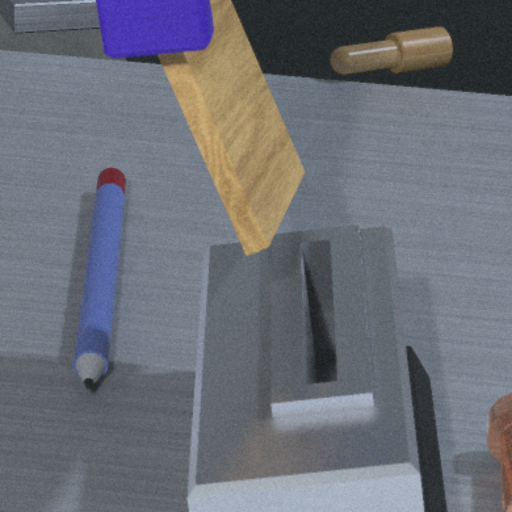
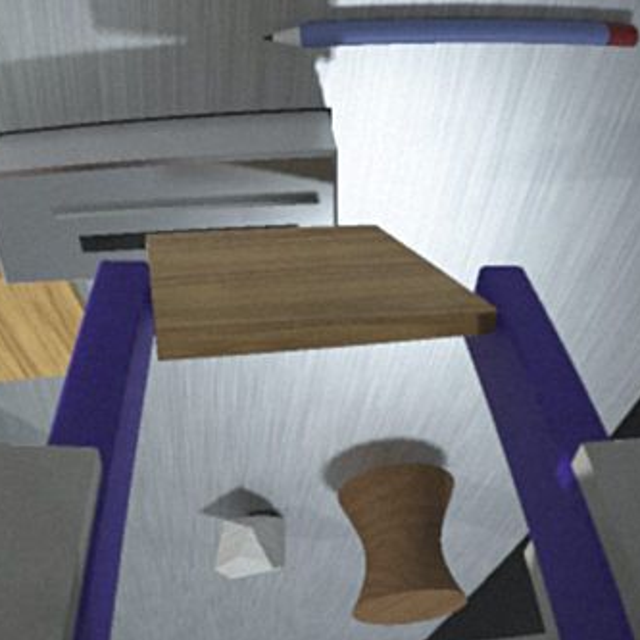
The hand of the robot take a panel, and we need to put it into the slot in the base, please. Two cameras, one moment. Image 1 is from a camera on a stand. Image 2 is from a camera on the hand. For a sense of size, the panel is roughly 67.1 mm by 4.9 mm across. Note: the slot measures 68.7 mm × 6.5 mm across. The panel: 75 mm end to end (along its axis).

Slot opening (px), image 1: (318, 307)
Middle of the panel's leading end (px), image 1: (277, 212)
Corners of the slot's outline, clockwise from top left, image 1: (300, 242), (330, 239), (337, 381), (304, 384)
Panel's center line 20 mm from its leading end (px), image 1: (240, 126)
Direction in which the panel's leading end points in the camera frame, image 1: [0.40, 0.89, 0.23]
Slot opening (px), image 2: (187, 238)
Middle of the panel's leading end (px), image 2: (264, 236)
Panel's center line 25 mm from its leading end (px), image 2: (282, 261)
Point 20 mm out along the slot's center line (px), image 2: (182, 275)
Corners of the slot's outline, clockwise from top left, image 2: (78, 235), (299, 223), (299, 241), (82, 253)
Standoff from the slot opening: 12 mm
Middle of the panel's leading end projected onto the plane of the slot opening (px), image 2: (263, 215)
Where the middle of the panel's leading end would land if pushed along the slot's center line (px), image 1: (284, 264)
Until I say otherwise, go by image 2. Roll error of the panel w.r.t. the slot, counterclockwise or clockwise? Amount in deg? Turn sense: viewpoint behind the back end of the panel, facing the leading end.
Clockwise, 4°
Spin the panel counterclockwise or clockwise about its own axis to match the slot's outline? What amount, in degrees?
Counterclockwise, 4°
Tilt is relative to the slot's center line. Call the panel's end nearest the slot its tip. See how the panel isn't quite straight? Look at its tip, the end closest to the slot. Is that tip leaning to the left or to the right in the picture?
Left
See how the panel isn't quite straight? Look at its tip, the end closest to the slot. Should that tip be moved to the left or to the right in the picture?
Right
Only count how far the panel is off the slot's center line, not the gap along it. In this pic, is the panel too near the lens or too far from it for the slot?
Too near
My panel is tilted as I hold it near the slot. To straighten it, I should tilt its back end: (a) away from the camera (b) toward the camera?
a
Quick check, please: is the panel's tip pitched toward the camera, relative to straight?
No
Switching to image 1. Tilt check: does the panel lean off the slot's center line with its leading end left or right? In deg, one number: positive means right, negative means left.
16
